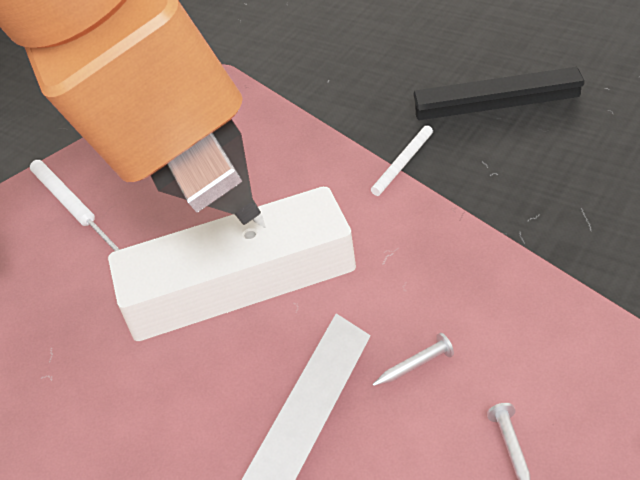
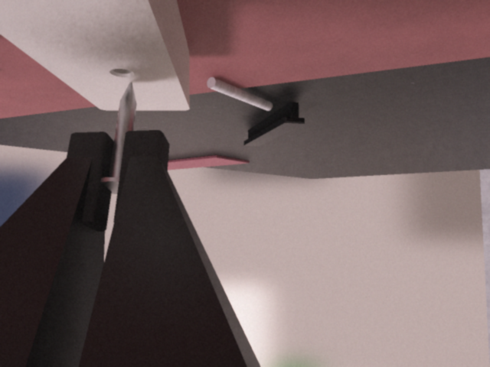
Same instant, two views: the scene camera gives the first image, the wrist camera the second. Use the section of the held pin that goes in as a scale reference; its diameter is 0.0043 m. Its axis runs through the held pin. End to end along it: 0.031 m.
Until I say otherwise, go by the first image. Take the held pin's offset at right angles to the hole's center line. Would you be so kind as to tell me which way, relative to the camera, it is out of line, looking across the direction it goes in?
Away from the camera

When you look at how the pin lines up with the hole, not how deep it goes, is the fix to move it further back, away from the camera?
No

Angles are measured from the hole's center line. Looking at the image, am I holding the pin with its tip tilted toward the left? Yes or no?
No

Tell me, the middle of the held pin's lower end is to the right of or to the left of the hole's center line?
right

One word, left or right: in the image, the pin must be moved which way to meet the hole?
left
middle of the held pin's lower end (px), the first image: (265, 227)
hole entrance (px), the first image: (249, 233)
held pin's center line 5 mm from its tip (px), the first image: (259, 220)
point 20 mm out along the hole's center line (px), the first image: (240, 196)
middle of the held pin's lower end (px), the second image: (131, 82)
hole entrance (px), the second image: (122, 73)
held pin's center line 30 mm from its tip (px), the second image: (117, 185)
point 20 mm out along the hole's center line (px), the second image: (121, 150)
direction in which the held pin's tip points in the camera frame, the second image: [0.00, -0.93, 0.36]
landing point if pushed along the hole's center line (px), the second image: (131, 81)
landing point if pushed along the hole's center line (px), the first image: (265, 227)
